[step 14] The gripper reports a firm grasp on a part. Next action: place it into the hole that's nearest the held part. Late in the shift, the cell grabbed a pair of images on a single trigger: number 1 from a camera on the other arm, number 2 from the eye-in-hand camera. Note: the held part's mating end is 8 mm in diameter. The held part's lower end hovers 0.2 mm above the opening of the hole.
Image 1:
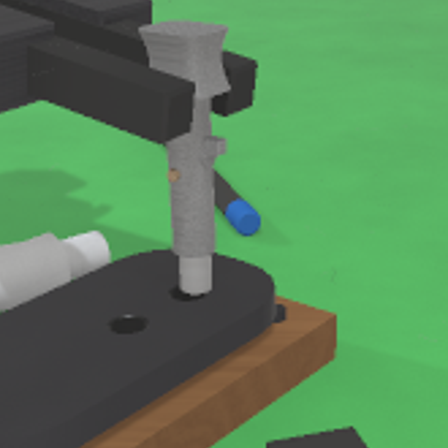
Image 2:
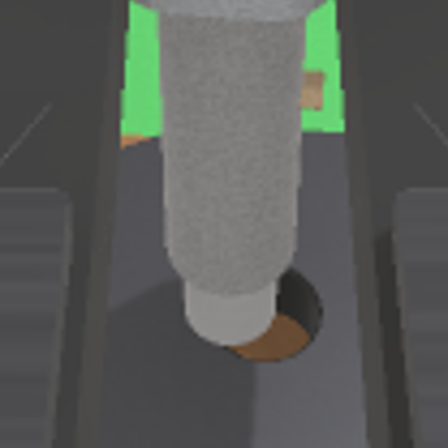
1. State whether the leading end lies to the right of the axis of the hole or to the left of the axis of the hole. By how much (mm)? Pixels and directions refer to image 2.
left, 3 mm

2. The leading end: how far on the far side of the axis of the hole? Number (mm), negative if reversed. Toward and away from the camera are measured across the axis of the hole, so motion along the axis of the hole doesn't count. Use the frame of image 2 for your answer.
0

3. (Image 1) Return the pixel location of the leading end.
[196, 287]

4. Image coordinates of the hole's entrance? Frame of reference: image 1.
[188, 292]

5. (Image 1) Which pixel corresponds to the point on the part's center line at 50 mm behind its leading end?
[186, 91]

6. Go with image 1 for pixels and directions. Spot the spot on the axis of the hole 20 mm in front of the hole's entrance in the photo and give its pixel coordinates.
[184, 217]

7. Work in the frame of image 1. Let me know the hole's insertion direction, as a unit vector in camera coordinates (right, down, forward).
[0.03, 0.90, 0.43]

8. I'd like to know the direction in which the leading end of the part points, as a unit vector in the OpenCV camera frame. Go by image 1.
[0.03, 0.90, 0.43]

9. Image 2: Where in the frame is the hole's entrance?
[265, 311]

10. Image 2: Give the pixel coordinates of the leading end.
[230, 306]

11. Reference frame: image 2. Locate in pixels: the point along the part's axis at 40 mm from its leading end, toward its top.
[232, 11]

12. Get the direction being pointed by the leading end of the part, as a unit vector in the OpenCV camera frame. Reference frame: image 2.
[0.00, 0.73, 0.69]

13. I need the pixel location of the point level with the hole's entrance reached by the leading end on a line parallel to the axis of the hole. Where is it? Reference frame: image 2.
[230, 307]

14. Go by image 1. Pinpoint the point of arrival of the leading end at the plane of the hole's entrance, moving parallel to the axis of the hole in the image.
[196, 288]
